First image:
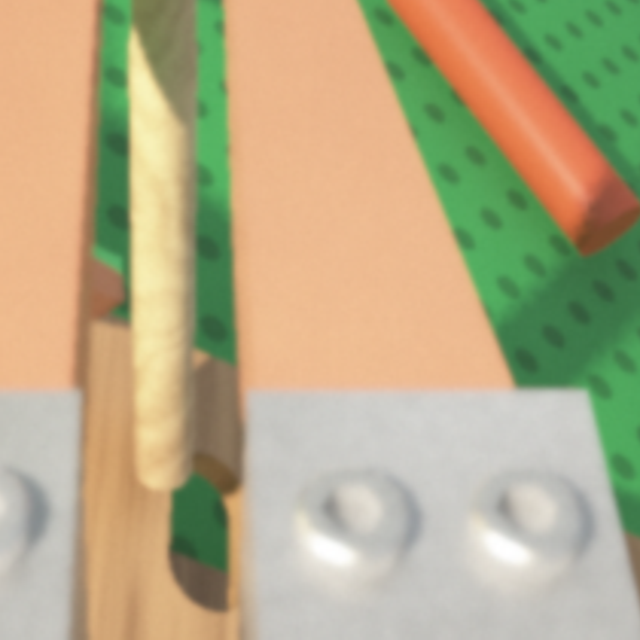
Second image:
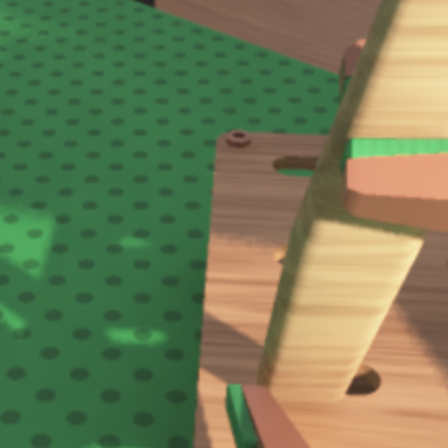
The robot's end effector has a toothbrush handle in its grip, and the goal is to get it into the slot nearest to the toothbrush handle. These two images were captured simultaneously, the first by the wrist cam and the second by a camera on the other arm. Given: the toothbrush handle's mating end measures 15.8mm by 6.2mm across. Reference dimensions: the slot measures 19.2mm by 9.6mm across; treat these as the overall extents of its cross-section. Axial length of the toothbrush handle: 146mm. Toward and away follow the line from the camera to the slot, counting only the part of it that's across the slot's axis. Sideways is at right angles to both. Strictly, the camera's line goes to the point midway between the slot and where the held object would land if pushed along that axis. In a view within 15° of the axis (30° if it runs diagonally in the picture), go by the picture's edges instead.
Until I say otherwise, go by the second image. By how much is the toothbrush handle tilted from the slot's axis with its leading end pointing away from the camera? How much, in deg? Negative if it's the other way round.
29

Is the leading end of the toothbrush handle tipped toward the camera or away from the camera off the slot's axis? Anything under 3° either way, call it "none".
Away

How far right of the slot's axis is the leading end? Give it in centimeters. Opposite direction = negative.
-0.47

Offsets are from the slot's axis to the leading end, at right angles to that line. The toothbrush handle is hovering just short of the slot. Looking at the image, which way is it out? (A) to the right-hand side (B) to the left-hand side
B

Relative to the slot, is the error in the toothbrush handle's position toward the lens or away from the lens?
Toward the lens

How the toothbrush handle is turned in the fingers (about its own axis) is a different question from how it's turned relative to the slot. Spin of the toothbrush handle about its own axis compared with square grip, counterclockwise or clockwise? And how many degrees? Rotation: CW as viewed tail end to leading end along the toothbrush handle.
0°

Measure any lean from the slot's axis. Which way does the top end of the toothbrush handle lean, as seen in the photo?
Right

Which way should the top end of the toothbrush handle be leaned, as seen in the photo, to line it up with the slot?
Left
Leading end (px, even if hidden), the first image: (163, 452)
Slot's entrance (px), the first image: (208, 529)
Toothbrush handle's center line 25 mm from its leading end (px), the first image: (163, 292)
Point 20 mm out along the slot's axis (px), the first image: (304, 426)
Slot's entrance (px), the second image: (327, 376)
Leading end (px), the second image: (298, 391)
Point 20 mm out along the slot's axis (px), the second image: (345, 288)
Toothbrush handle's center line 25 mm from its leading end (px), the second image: (317, 340)
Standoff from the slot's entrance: 0.18 cm
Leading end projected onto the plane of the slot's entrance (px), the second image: (296, 398)
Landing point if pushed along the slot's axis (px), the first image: (155, 461)
